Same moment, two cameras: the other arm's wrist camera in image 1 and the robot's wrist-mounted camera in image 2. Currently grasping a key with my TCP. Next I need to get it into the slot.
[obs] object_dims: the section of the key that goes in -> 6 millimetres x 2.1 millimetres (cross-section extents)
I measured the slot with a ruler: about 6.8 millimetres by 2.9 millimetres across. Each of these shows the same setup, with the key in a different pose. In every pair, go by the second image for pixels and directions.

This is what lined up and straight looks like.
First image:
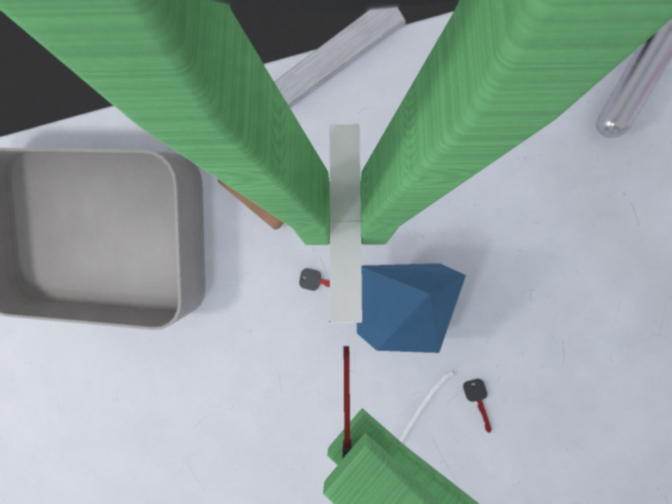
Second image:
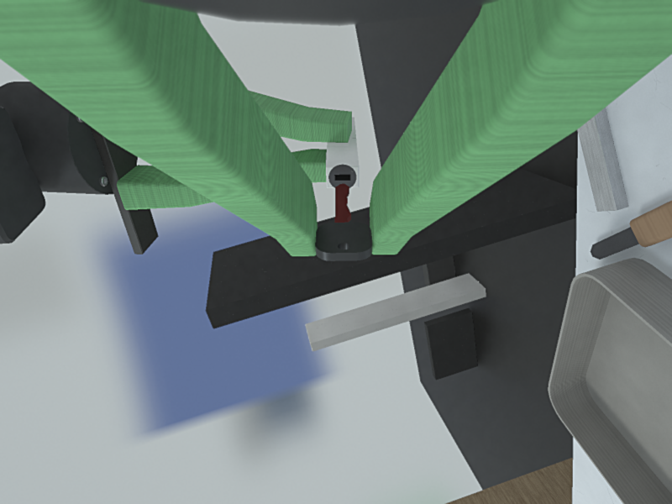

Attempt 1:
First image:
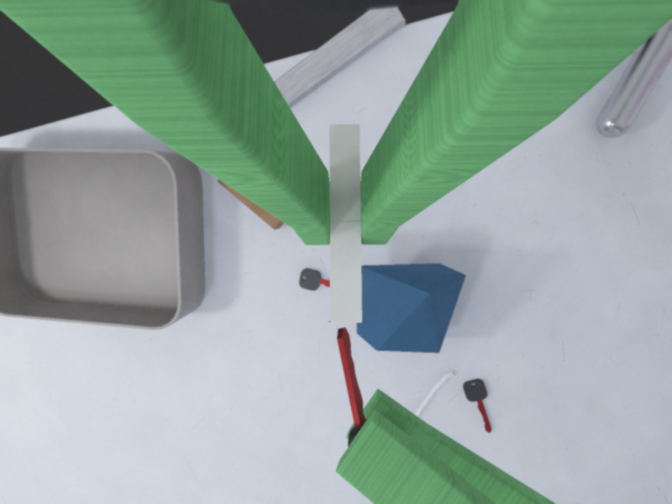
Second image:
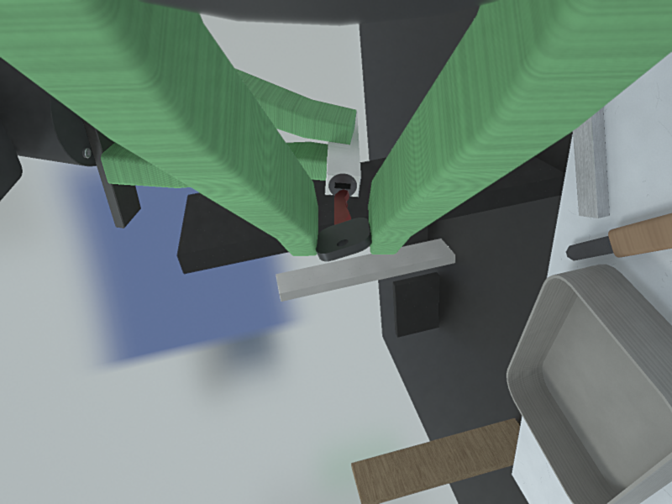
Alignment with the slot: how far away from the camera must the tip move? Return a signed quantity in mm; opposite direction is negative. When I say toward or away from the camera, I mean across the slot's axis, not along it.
-2
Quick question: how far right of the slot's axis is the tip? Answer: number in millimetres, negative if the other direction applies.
0
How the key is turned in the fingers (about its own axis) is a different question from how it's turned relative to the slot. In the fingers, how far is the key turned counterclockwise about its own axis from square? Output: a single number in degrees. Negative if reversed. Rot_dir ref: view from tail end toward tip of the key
18
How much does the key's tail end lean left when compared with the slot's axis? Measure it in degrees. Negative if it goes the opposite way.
-1
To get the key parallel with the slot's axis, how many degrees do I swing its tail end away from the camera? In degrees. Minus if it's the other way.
11
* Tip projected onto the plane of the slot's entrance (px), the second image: (342, 189)
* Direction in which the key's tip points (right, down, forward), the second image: [0.00, -0.50, 0.87]

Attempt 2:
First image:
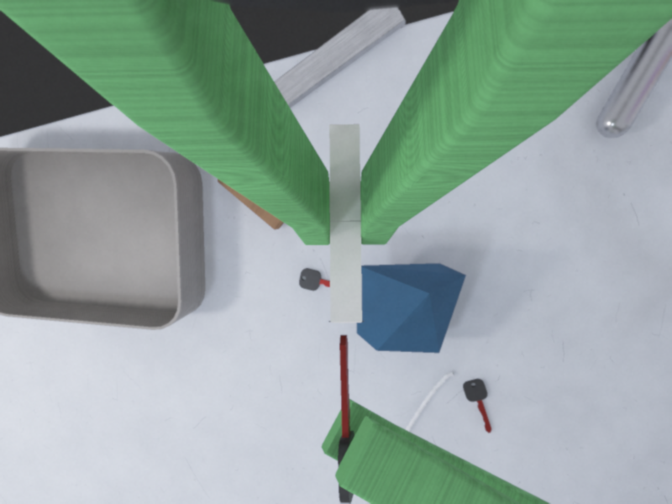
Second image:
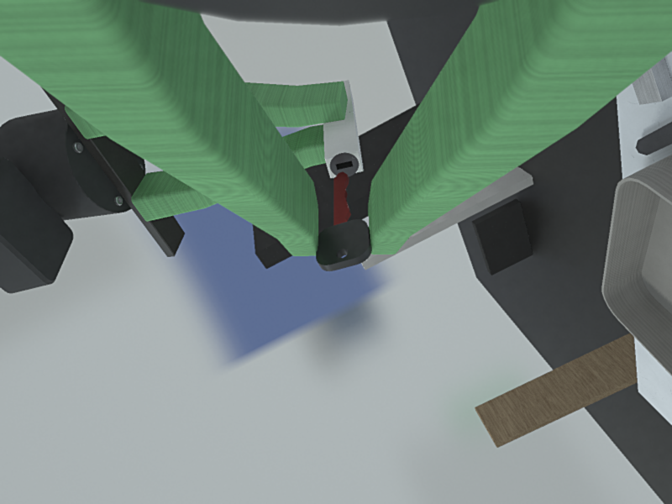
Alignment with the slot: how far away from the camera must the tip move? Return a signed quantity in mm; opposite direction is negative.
-1
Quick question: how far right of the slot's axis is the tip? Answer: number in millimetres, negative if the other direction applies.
-1
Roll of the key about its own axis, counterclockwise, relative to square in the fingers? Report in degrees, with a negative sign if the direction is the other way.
20
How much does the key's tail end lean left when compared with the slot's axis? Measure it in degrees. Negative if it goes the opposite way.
2
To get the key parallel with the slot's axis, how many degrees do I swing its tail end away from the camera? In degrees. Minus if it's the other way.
1
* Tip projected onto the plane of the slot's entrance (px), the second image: (341, 167)
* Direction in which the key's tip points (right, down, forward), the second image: [-0.01, -0.70, 0.71]

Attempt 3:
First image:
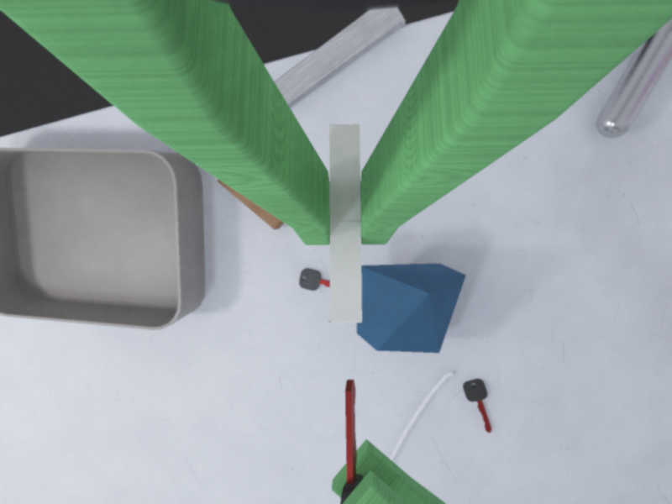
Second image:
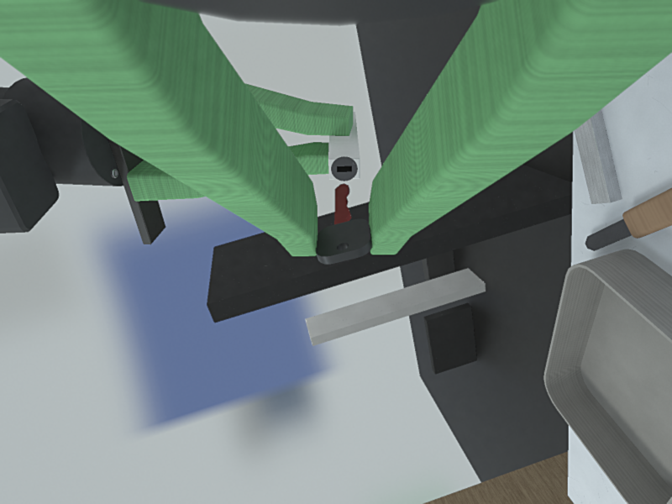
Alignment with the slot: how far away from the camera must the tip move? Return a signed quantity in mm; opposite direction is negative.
1
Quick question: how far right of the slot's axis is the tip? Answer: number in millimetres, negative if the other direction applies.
-1
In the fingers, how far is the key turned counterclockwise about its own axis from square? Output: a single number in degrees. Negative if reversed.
15
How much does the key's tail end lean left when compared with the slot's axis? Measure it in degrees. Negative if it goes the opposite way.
0
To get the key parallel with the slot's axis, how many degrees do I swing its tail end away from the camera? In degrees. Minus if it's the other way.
1
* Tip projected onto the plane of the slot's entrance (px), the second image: (342, 166)
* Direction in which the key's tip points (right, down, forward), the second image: [0.00, -0.57, 0.82]

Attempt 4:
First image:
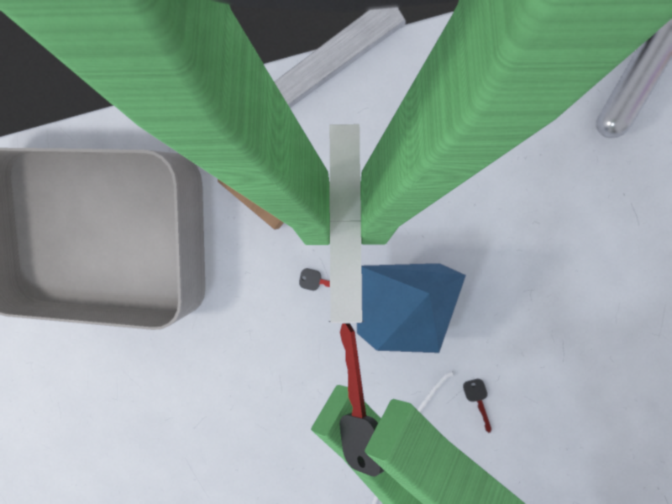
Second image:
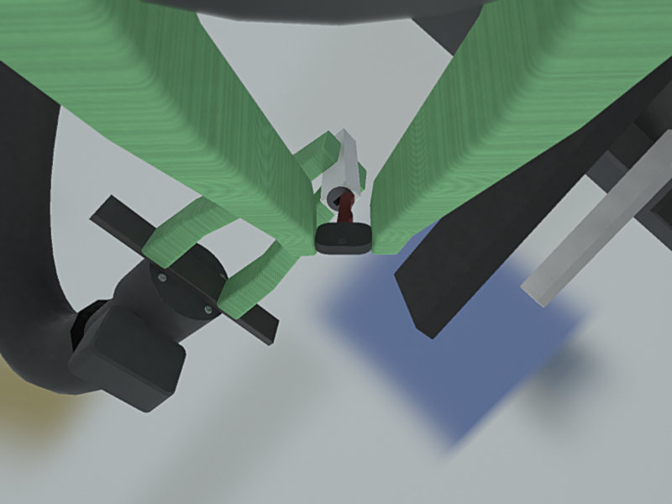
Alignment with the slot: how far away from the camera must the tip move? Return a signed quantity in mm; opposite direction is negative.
3
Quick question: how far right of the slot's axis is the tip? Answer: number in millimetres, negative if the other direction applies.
3
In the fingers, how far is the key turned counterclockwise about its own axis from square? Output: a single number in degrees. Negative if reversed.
0
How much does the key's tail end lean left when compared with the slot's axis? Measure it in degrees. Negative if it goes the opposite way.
3
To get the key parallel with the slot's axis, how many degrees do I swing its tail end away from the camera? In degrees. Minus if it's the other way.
7
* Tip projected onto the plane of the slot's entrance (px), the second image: (348, 193)
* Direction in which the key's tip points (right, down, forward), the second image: [0.06, -0.46, 0.88]
